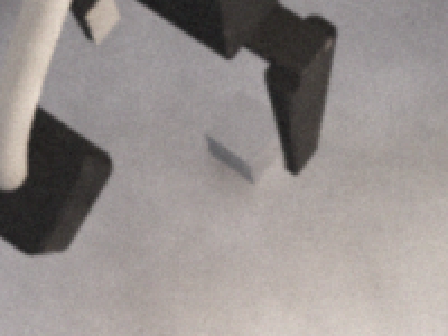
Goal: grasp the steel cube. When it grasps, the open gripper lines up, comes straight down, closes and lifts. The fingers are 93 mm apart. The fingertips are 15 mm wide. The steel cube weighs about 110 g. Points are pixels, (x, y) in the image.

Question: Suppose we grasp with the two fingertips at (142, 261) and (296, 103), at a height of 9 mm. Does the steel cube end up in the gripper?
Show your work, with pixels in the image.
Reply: Way in: clear.
The fingers overlap it by 15 mm from their tips.
Width at the pads: 24 mm
Once gripped, the pads press on it head-on.
Weight: about 110 g
Center of mass: (247, 137), 5 mm horizontally from the middle of where it's gripped
The pads can hold that.
Answer: Yes
